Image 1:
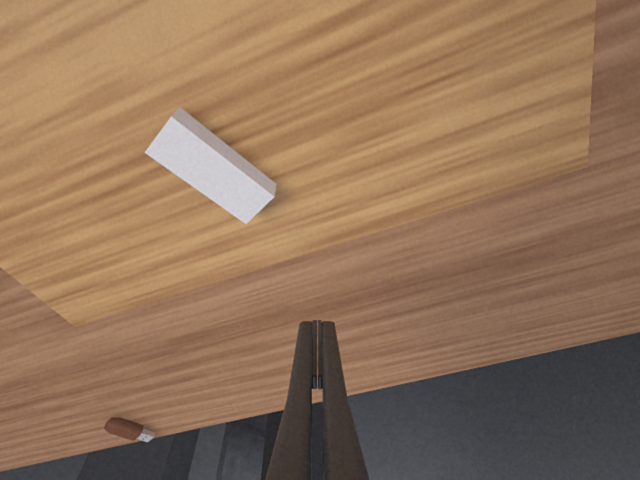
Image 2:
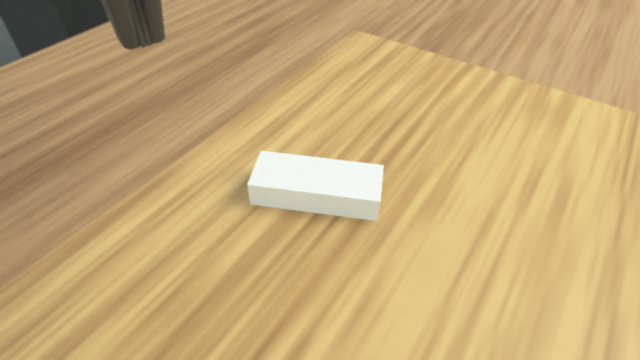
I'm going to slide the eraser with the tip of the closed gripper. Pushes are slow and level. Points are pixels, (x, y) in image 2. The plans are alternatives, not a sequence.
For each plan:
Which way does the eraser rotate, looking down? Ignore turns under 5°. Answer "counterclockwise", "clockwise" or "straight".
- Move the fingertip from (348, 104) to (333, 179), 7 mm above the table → clockwise
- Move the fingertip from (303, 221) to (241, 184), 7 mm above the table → clockwise
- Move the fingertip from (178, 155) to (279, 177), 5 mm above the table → straight
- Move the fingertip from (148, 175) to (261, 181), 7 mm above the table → straight
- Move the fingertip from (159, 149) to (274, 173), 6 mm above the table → straight
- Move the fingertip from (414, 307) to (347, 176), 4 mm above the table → counterclockwise
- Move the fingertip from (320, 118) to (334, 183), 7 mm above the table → clockwise
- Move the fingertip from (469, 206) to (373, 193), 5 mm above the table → straight
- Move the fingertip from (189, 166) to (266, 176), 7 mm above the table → straight
